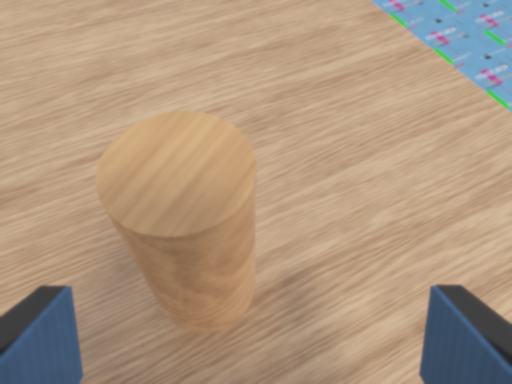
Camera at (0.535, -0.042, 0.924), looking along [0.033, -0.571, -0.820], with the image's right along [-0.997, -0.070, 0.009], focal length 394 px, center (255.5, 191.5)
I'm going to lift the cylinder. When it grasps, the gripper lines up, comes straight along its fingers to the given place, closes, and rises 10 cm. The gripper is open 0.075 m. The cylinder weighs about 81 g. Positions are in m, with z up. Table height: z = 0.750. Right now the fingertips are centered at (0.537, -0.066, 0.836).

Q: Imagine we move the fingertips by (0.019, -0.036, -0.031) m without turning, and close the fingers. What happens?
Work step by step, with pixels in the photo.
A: Open fingertips: (91, 243) and (315, 242)
Their height above the table: 0.055 m
Way in: clear.
The fingers overlap it by 0.028 m from their tips.
Width at the pads: 0.043 m
Once gripped, the pads press on it about 5° from head-on.
Weight: about 81 g
Center of mass: (195, 239)
The pads can hold that.
Answer: It's held firmly, and lifts cleanly.
